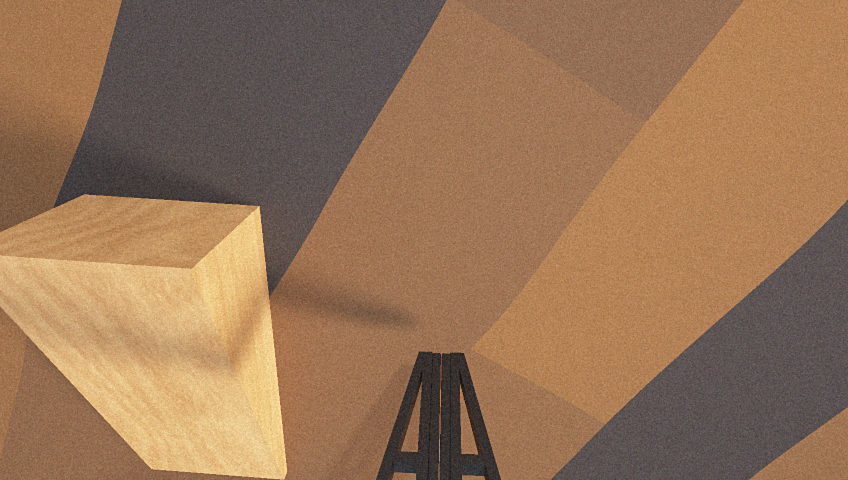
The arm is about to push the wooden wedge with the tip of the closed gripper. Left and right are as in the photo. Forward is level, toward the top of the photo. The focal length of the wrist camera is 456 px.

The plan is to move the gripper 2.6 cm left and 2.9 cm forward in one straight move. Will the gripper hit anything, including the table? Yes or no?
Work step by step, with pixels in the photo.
Path of the gripper's tip: [441, 357] to [330, 253]
Height above the table: 0.8 cm to 0.8 cm
Nothing is in the way.
Answer: No

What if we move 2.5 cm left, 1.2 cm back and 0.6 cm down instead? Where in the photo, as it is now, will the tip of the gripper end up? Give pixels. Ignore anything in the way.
[351, 374]
